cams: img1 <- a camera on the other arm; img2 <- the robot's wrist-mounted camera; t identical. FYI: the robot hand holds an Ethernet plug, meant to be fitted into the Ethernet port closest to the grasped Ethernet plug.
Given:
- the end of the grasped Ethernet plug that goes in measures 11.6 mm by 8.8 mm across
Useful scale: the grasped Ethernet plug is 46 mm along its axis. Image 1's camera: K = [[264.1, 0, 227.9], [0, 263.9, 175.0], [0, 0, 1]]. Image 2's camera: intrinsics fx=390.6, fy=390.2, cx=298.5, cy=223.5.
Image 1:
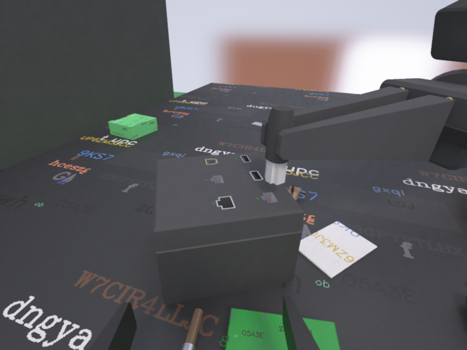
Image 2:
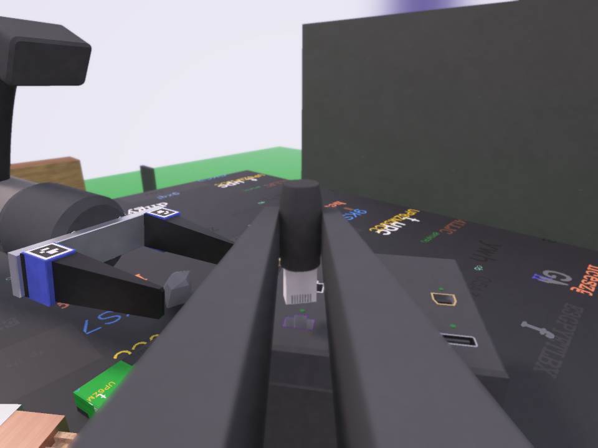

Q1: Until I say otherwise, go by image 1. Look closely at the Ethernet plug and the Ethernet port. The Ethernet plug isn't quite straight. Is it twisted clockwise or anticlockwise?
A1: anticlockwise
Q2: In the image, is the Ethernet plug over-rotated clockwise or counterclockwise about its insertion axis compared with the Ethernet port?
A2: counterclockwise
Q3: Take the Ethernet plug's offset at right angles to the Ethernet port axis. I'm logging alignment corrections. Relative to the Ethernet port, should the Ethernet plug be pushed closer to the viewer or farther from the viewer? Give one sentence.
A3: It should be pushed closer to the viewer.
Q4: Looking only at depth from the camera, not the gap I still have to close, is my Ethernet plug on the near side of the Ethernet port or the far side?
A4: It's on the far side.
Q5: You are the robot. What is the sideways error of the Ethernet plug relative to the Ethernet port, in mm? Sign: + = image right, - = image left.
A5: +1.6 mm
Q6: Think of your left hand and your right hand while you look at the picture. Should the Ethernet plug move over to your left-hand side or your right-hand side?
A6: It should move over to the left-hand side.
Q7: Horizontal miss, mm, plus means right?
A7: 1.6 mm
